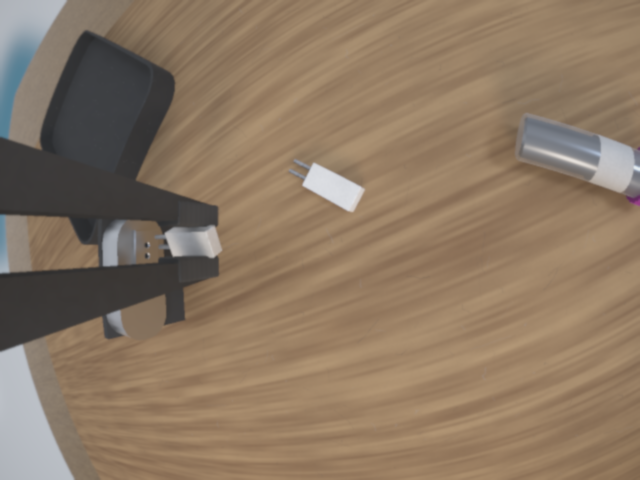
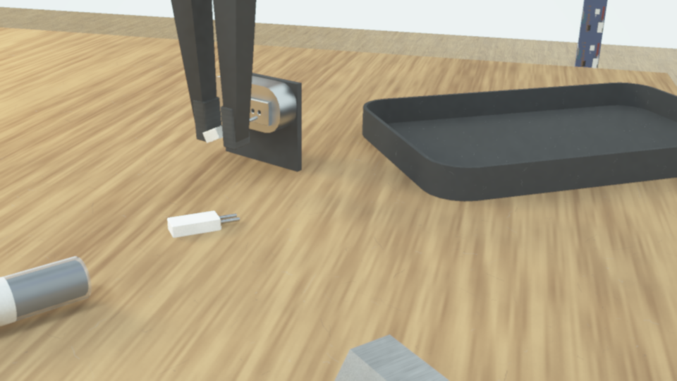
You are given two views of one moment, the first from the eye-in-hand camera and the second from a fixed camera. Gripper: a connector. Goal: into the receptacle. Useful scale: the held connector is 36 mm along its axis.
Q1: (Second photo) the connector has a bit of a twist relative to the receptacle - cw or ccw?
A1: ccw

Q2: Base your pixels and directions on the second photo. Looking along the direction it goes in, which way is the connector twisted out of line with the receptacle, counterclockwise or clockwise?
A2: It's twisted 26° counterclockwise out of line.

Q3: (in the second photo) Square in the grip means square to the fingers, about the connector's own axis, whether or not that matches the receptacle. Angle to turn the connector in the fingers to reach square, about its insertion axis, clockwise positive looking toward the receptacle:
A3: +26°

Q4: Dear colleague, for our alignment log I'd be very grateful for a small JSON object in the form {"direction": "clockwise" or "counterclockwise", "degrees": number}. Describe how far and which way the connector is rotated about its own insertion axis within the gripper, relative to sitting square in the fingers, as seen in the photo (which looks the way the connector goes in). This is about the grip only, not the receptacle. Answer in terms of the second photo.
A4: {"direction": "counterclockwise", "degrees": 26}

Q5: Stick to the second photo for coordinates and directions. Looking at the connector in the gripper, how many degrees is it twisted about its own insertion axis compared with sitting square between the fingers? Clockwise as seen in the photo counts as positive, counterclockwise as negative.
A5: -26°

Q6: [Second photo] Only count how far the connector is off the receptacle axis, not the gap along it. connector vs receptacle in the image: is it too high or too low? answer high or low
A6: low

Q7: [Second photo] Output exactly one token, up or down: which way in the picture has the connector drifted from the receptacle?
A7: down

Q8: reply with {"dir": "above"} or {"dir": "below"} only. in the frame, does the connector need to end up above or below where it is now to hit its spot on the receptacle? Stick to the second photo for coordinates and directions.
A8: {"dir": "above"}

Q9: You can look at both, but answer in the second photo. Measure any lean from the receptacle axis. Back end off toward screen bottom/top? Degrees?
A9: Toward screen bottom, 3°

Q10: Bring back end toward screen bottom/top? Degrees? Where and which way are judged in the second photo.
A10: Toward screen top, 3°

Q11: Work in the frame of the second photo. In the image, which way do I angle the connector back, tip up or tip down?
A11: Tip down

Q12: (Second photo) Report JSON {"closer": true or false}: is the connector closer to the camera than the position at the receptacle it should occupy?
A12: {"closer": true}

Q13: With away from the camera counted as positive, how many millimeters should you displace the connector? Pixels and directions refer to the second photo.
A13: 2.9 mm

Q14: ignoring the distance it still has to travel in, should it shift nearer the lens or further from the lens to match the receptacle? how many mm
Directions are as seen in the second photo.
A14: further from the lens, 2.9 mm
